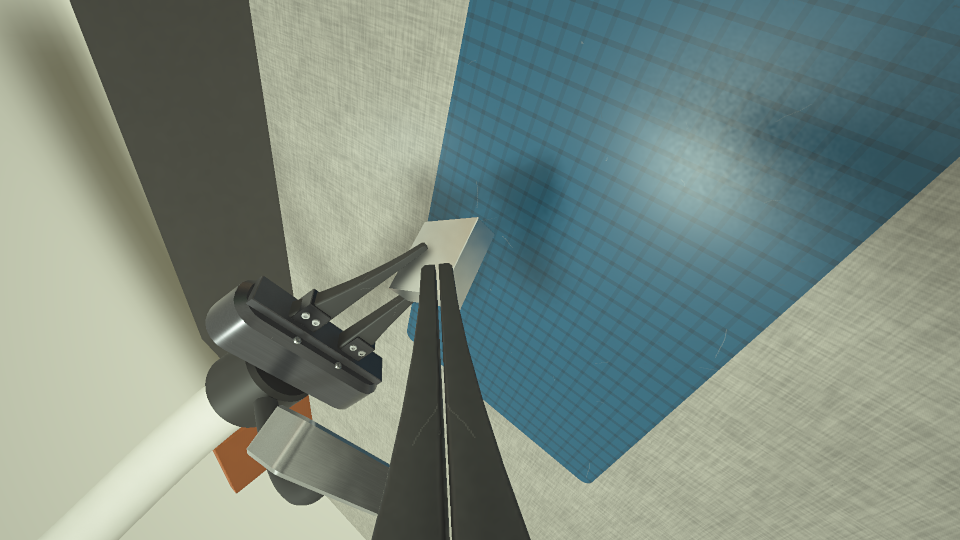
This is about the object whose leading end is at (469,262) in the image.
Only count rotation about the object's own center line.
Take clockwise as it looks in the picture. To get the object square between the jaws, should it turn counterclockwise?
No
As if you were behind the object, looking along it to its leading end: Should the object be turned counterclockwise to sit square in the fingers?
Yes
